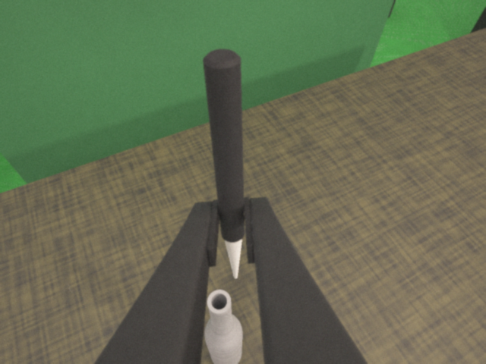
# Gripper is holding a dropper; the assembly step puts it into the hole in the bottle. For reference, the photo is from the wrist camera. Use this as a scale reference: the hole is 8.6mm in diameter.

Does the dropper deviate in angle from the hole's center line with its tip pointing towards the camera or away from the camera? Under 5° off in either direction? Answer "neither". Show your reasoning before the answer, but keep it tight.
Tip at (235, 277)
50 mm back along its center line: (231, 208)
If it were straight, that would be at (235, 224)
The difference has a component of 17.1 px away from the camera
At about 2.44 px/mm, that's 17.1 / 2.44 = 7.0 mm
Its top leans asin(7.0 / 50) = 8° that way, so its tip points towards the camera
=> towards
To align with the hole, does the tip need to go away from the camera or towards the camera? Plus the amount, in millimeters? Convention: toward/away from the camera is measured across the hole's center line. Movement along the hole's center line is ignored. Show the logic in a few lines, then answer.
Tip at (235, 277), hole at (219, 301)
Gap along the axis ≈ 29.5 mm
Pushed straight in, it lands at (235, 297)
Its miss has a component of 2.4 px away from the camera
Scale that way ≈ 1.89 px/mm
Offset = 2.4 / 1.89 = 1.3 mm
=> towards, 1.3 mm
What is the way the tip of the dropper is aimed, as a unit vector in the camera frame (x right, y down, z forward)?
[0.01, 0.70, 0.71]
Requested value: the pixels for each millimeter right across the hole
1.9
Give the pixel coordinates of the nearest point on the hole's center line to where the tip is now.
(216, 281)
